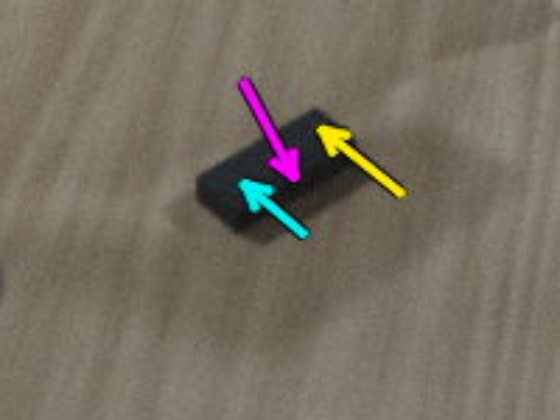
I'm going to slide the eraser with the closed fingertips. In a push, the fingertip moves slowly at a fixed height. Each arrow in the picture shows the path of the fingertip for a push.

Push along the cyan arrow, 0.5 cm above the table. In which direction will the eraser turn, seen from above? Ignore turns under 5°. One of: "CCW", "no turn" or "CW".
CW
